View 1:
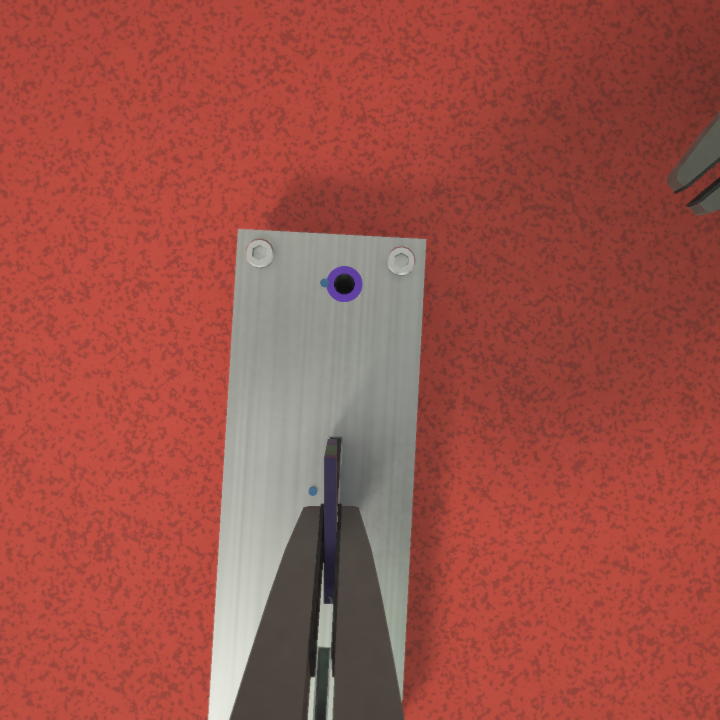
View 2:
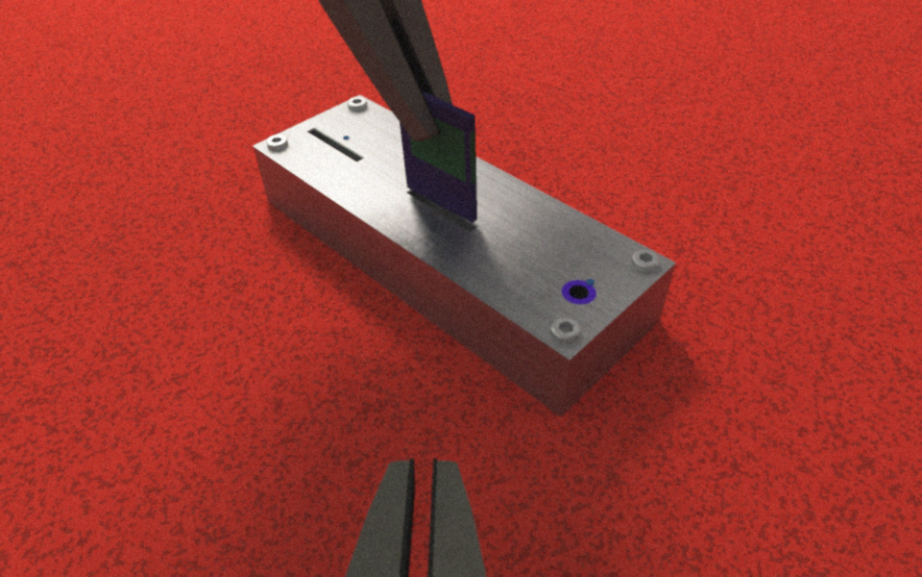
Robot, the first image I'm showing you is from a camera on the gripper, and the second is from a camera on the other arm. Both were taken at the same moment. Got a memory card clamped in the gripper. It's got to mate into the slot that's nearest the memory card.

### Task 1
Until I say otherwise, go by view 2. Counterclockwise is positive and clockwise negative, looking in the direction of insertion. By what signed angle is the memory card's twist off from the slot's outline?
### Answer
+3°
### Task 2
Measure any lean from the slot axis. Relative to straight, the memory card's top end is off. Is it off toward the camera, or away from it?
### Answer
toward
